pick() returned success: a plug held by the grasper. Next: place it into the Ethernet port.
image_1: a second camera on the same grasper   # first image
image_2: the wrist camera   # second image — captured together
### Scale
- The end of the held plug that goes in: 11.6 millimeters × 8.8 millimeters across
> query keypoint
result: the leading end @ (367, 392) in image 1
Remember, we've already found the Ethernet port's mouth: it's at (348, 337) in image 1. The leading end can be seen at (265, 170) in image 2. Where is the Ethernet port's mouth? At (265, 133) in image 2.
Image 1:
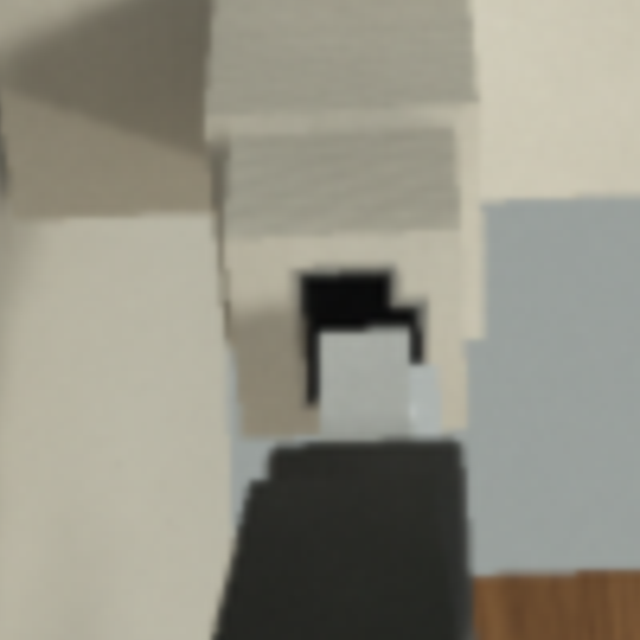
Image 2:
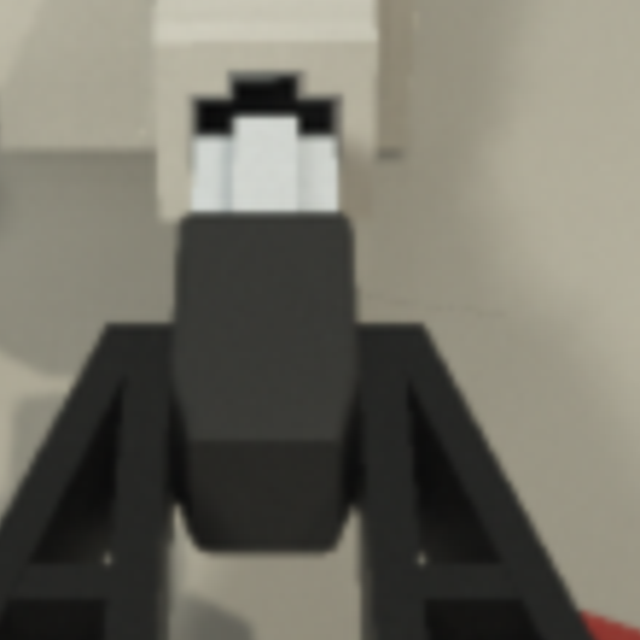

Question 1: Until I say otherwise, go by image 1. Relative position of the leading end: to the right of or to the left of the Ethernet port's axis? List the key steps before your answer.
Leading end at (367, 392), Ethernet port at (348, 337)
Gap along the axis ≈ 7.7 mm
Pushed straight in, it lands at (367, 336)
Its miss has a component of 18.8 px right
Scale that way ≈ 12.65 px/mm
Offset = 18.8 / 12.65 = 1.5 mm
Answer: right
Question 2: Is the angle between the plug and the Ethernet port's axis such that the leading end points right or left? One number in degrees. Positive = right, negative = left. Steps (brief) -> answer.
Leading end at (367, 392)
10 mm back along its center line: (368, 470)
If it were straight, that would be at (368, 471)
The difference has a component of 0.0 px left
At about 13.59 px/mm, that's 0.0 / 13.59 = 0.0 mm
Its tail end leans asin(0.0 / 10) = 0° that way
Answer: 0
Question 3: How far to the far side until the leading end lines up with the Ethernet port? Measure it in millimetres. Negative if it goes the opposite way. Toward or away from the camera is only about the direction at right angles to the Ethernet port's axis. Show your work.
Image 1: leading end at (367, 392), Ethernet port at (348, 337)
Image 2: leading end at (265, 170), Ethernet port at (265, 133)
Let g be the gap along the axis, d the offset away from image 1's camera, and s the offset to the right in image 1
s ≈ 1.5 mm
In image 1 it looks 4.2 mm out along the axis: 0.56 g + 0.83 d - 0.01 s = 4.2
In image 2 it looks 0.0 mm across the axis (right is positive): 1.0 d + 0.05 s = 0.0
Solving: g = 7.6 mm, d = -0.1 mm
Answer: +0.1
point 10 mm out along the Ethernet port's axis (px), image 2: (266, 201)
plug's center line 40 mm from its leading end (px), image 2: (265, 497)
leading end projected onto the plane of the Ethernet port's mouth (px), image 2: (264, 119)
